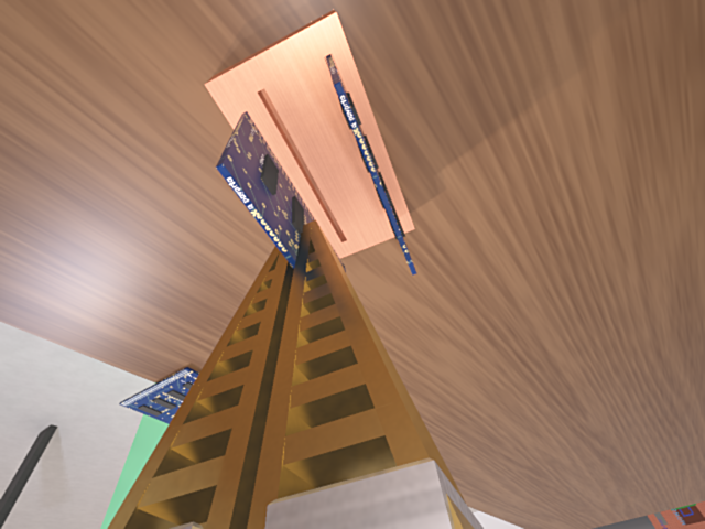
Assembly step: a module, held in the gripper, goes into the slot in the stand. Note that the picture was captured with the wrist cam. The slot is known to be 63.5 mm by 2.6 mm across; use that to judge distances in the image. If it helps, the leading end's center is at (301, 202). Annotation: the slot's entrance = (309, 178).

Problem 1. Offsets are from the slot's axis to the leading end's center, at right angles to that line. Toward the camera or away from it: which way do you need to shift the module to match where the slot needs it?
Toward
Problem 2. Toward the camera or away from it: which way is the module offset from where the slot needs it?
Away
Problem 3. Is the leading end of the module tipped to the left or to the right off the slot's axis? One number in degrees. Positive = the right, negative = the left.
-1
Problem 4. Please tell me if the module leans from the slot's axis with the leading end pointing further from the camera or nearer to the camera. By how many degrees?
further, 3°
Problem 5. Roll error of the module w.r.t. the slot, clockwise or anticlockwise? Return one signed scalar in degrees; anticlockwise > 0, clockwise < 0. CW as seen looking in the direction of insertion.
+2
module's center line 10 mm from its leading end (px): (302, 217)
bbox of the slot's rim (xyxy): [257, 88, 347, 242]
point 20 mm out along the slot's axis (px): (309, 206)
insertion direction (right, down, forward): [-0.09, -0.64, 0.77]
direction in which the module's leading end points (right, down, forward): [-0.12, -0.60, 0.79]
